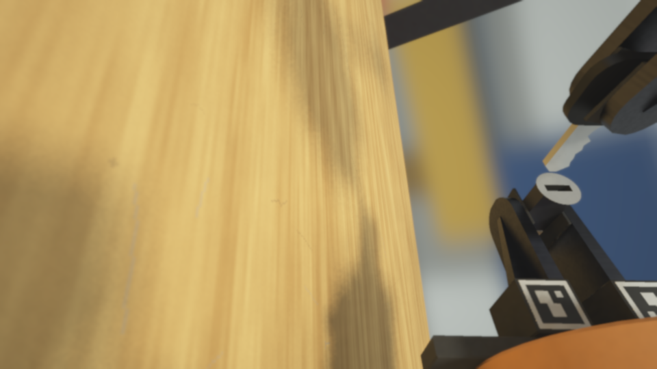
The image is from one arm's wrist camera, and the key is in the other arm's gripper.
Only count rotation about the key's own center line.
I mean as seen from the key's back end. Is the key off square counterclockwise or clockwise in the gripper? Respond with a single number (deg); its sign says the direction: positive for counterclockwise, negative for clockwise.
-11

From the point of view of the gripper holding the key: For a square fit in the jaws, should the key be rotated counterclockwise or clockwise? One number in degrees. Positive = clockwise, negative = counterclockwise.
-11

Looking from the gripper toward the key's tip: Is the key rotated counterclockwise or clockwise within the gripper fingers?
clockwise

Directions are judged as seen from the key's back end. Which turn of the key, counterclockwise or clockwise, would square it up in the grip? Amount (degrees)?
counterclockwise, 11°
